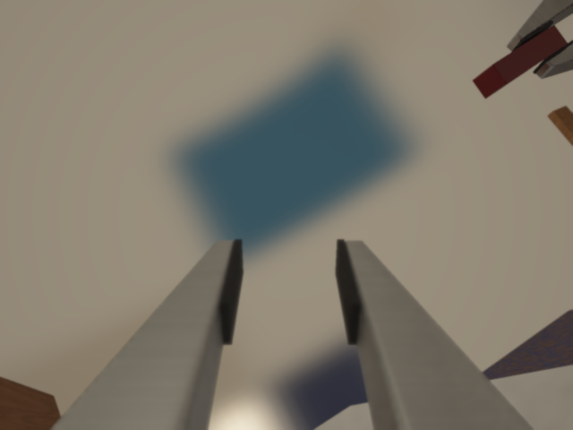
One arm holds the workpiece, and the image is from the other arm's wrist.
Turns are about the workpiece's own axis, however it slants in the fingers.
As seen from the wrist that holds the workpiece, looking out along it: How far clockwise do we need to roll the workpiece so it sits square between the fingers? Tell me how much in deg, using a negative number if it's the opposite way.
12

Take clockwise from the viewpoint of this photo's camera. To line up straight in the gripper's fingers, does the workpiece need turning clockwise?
No

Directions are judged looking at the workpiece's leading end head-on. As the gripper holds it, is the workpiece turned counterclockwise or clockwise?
Clockwise
